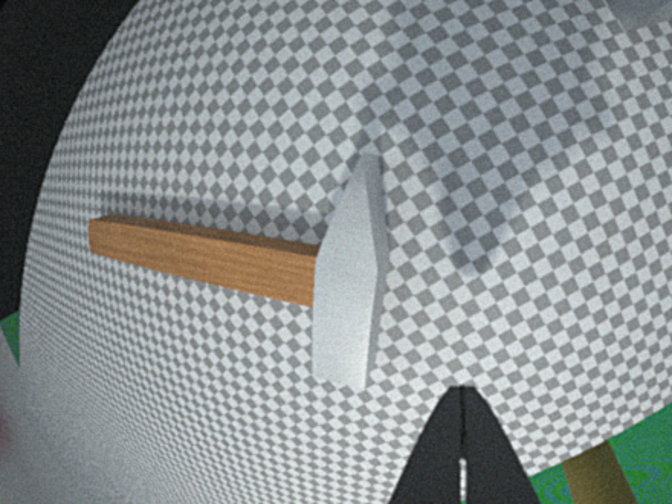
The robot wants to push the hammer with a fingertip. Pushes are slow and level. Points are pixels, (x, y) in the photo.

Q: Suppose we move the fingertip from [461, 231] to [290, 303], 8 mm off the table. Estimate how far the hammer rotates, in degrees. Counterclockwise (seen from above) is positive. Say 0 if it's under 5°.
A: 0
